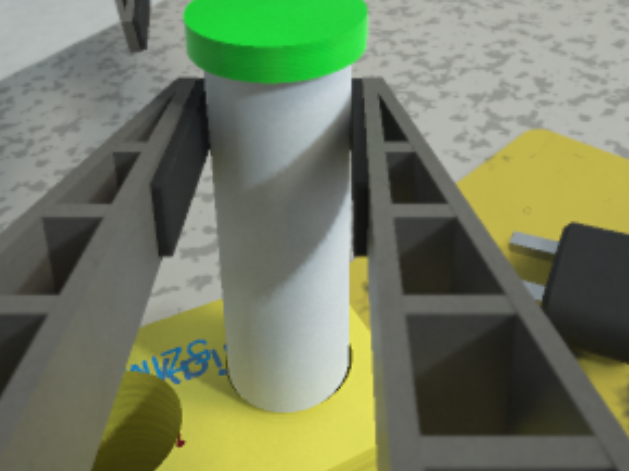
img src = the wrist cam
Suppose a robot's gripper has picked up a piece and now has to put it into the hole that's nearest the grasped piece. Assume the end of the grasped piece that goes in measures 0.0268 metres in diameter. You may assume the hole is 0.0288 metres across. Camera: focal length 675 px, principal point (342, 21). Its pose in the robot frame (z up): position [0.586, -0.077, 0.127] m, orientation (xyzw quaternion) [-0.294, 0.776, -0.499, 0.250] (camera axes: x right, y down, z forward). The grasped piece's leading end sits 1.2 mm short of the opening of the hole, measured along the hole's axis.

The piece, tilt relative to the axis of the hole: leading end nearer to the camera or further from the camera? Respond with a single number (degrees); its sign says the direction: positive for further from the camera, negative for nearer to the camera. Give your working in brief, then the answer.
If it were straight, the piece would be seen about 44° from end-on
It's seen about 41° from end-on
Its back end leans 44 - 41 = 3° nearer to the camera, so its leading end points further from the camera
So: 3
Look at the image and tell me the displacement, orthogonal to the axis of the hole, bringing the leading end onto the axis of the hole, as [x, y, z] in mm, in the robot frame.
[1.7, -1.7, -0.1]
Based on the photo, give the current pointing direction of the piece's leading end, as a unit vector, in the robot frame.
[0.07, 0.07, -1.00]
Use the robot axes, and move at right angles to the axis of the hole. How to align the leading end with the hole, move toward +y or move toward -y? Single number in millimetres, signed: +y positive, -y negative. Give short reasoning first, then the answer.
Move to the right ≈ 0.2 mm, along [-0.63, -0.77, -0.10]
Move further from the camera ≈ 2.4 mm, along [0.78, -0.63, -0.04]
y: 0.2 × -0.77 + 2.4 × -0.63 = -1.7 mm
So: -1.7
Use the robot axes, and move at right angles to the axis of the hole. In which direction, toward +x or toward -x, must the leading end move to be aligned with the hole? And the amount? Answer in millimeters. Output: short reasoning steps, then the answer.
Move to the right ≈ 0.2 mm, along [-0.63, -0.77, -0.10]
Move further from the camera ≈ 2.4 mm, along [0.78, -0.63, -0.04]
x: 0.2 × -0.63 + 2.4 × 0.78 = 1.7 mm
So: 1.7 mm +x
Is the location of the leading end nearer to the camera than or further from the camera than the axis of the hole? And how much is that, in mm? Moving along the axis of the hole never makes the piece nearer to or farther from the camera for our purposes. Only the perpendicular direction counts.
2.4 mm nearer
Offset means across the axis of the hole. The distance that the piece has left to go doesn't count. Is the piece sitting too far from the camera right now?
No
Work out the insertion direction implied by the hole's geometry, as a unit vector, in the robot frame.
[0.03, 0.10, -0.99]
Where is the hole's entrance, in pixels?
(289, 356)
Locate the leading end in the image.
(288, 361)
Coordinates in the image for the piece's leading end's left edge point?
(234, 365)
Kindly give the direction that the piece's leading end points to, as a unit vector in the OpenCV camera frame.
[0.00, 0.92, 0.38]
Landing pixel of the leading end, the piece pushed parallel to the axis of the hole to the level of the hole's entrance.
(288, 365)
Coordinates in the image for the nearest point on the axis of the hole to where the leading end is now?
(289, 352)
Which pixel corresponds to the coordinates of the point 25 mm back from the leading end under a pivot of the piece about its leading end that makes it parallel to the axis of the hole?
(285, 269)
